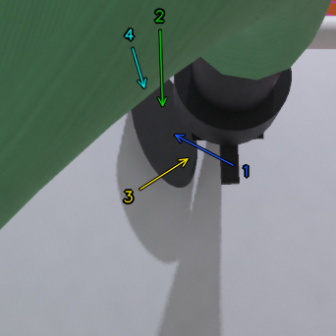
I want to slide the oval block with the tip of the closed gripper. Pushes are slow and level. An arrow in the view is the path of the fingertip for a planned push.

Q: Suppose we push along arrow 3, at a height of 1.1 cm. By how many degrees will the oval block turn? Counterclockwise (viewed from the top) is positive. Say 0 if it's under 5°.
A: 34
